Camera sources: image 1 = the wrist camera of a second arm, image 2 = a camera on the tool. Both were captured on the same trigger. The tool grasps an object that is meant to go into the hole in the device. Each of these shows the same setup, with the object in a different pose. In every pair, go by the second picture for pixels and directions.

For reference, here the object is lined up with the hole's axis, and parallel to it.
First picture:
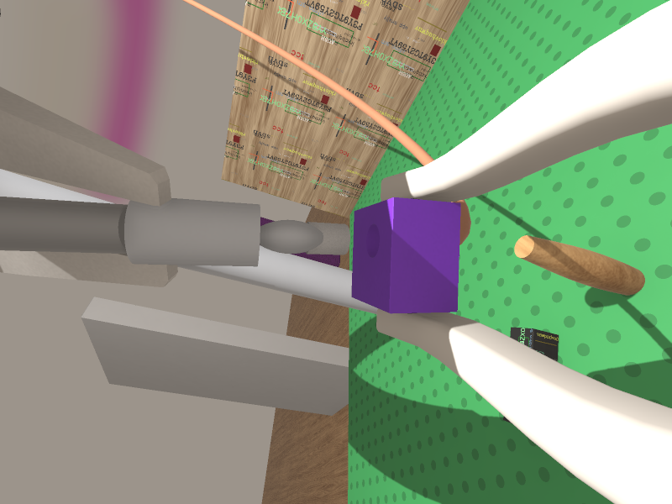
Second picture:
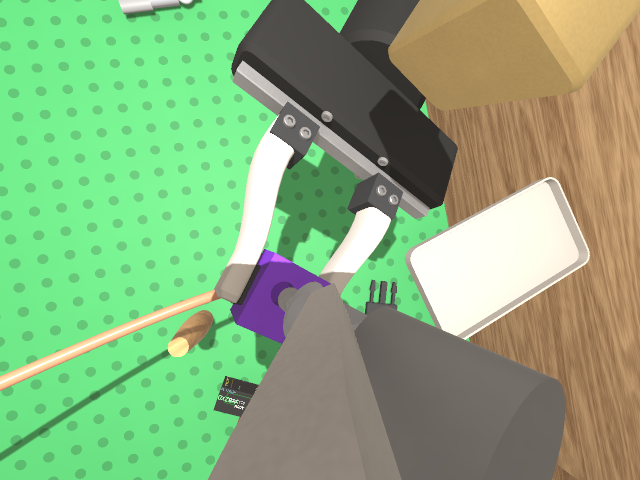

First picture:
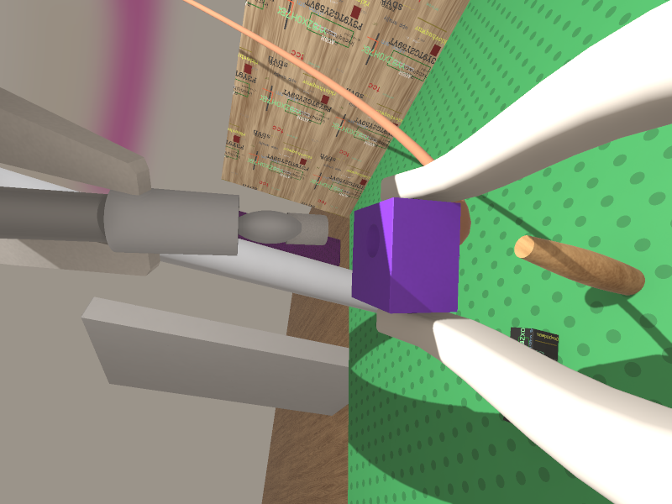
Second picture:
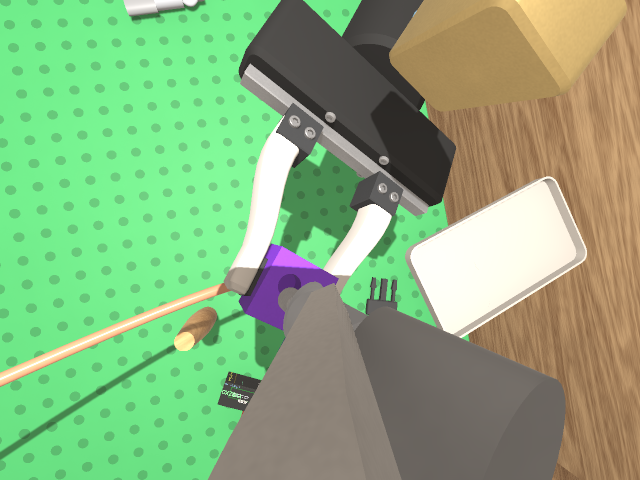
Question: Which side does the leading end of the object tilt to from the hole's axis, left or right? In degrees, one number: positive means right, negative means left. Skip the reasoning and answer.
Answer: 0
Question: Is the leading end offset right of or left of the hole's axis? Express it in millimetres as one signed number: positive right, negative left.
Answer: -3.7
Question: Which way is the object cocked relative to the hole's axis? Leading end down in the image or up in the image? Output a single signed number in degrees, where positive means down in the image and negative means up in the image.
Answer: 0
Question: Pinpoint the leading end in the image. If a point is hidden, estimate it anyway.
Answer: (289, 299)
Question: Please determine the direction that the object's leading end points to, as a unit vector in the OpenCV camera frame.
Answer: [-0.38, -0.05, 0.92]
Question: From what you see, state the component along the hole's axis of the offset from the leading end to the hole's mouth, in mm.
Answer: 12.1 mm
